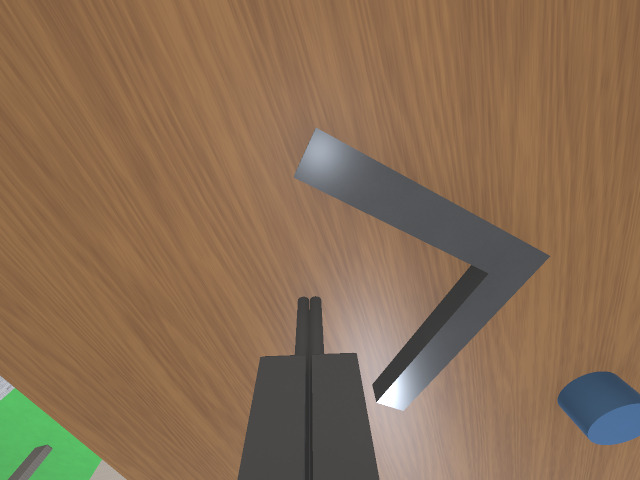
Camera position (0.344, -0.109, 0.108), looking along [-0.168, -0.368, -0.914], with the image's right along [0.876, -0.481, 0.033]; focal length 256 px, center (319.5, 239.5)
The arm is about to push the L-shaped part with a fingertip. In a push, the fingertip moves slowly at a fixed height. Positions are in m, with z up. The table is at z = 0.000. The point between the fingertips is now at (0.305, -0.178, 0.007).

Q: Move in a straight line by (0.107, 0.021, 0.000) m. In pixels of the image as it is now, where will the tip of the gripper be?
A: (524, 150)

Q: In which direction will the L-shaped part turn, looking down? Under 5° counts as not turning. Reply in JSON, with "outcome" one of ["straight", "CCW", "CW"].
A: {"outcome": "CW"}

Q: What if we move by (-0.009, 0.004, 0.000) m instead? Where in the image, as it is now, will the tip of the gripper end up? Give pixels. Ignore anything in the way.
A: (290, 304)
